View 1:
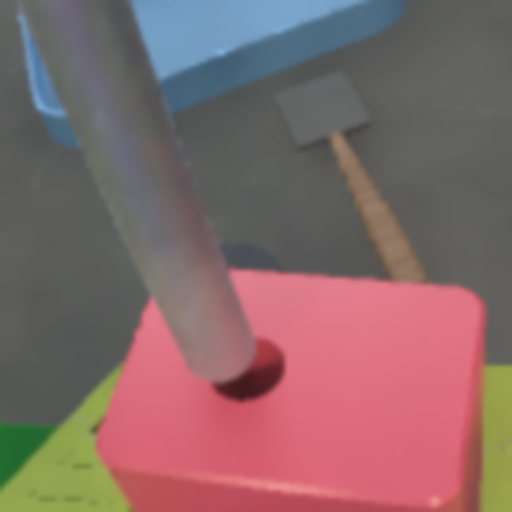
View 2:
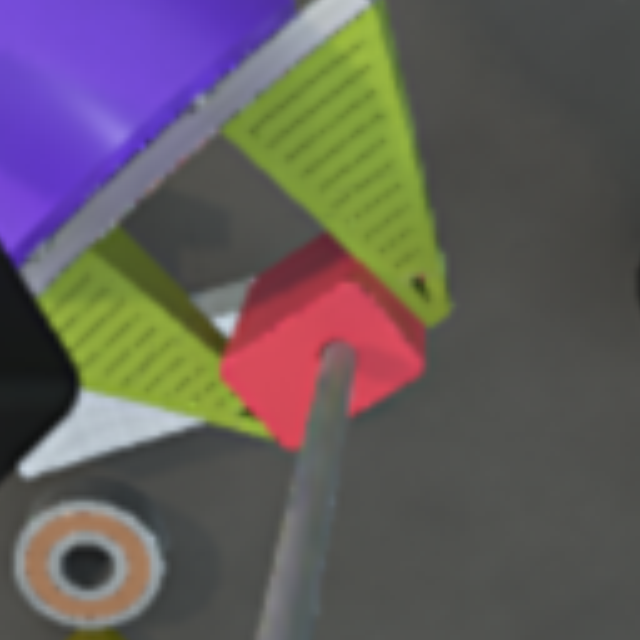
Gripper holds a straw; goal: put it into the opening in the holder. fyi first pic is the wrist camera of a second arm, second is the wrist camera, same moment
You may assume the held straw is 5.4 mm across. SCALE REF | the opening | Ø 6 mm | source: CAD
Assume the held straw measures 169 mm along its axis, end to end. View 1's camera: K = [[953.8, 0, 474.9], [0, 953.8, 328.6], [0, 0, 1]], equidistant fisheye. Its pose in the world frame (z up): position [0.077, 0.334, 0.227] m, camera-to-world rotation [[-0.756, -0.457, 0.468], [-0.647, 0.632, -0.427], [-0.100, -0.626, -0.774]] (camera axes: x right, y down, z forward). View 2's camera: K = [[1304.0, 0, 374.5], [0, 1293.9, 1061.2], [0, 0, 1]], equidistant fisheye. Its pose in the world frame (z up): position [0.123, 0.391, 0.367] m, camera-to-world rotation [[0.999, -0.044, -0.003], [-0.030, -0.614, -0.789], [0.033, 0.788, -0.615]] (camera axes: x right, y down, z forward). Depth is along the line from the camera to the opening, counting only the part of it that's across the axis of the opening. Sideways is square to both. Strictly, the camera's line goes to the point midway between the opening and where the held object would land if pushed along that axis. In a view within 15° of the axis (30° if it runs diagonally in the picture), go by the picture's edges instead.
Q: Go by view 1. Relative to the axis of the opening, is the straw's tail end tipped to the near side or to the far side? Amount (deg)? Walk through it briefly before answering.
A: If it were straight, the straw would be seen about 40° from end-on
It's seen about 38° from end-on
Its tail end leans 40 - 38 = 2° to the near side, so its tip points to the far side
Answer: Near side, 2 deg
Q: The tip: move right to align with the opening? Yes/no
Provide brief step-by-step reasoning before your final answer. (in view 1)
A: Tip at (220, 351), opening at (246, 368)
Gap along the axis ≈ 2.9 mm
Pushed straight in, it lands at (228, 374)
Its miss has a component of 19.2 px left
Scale that way ≈ 13.27 px/mm
Offset = 19.2 / 13.27 = 1.4 mm
Answer: Yes
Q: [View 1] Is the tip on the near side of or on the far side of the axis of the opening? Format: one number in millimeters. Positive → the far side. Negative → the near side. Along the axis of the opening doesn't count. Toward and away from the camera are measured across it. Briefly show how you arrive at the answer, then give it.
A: View 1: tip at (220, 351), opening at (246, 368)
View 2: tip at (340, 356), opening at (337, 356)
Let g be the gap along the axis, d the offset away from view 1's camera, and s the offset to the right in view 1
s ≈ -1.4 mm
In view 1 it looks 1.8 mm out along the axis: 0.62 g + 0.79 d + 0.01 s = 1.8
In view 2 it looks 0.3 mm across the axis (right is positive): 0.97 d - 0.25 s = 0.3
Solving: g = 3.0 mm, d = -0.1 mm
Answer: -0.1
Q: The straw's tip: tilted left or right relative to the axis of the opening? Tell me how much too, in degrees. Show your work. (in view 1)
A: Tip at (220, 351)
20 mm back along its center line: (133, 151)
If it were straight, that would be at (152, 139)
The difference has a component of 21.1 px left
At about 17.4 px/mm, that's 21.1 / 17.4 = 1.2 mm
Its tail end leans asin(1.2 / 20) = 3° that way, so its tip points right
Answer: Right, 3 deg
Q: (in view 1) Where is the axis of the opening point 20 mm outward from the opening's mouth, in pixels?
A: (186, 168)
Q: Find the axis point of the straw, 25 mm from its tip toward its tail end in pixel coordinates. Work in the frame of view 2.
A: (327, 419)
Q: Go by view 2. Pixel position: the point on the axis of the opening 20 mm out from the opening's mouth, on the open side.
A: (327, 412)
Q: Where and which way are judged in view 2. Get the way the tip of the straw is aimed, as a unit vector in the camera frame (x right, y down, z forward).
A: [0.05, -0.78, 0.62]
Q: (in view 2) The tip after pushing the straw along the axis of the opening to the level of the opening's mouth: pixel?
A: (341, 349)
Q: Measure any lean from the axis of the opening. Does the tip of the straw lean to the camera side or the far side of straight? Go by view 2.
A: It leans to the far side, by 4°.
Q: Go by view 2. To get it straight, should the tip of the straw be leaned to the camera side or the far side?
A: Lean it 4° to the camera side.
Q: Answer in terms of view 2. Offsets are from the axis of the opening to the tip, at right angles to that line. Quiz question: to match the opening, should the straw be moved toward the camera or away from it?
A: Away from it
